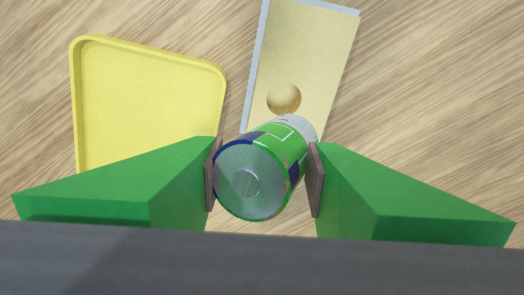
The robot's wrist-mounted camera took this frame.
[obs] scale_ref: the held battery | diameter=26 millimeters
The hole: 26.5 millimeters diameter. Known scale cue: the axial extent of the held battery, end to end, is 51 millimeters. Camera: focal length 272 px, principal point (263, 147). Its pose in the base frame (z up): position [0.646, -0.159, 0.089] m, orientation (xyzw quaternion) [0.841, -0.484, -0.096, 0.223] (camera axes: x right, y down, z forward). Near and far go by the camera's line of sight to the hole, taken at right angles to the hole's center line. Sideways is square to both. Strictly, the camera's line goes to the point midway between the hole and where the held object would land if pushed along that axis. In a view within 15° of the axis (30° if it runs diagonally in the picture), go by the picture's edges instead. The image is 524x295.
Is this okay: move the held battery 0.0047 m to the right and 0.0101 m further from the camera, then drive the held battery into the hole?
Not yet. Tilt the held battery's tail end 17 degrees to the right and 19 degrees further from the camera, pivoting on its tip. Then make that move, and slide it straight in.
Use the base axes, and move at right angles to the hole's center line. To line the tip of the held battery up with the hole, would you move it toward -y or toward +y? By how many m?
0.0108 m -y
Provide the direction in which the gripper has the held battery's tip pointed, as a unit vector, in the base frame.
[0.04, -0.43, -0.90]
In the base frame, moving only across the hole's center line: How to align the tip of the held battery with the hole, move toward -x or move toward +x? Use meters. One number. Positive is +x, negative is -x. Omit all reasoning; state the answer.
-0.0026
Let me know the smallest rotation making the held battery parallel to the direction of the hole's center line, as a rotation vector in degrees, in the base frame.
[26, 2, 0]
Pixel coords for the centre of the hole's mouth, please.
(284, 99)
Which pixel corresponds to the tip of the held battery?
(290, 141)
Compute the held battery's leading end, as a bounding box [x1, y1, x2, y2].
[263, 113, 318, 168]
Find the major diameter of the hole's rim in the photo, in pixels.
36
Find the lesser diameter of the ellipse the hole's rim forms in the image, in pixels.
33
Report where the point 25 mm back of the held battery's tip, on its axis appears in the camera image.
(273, 157)
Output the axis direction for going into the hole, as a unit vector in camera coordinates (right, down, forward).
[-0.06, -0.47, 0.88]
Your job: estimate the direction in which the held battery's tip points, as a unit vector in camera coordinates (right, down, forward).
[0.34, -0.26, 0.90]
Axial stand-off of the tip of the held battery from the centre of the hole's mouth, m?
0.0851 m
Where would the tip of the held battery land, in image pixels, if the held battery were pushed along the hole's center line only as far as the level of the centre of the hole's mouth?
(273, 89)
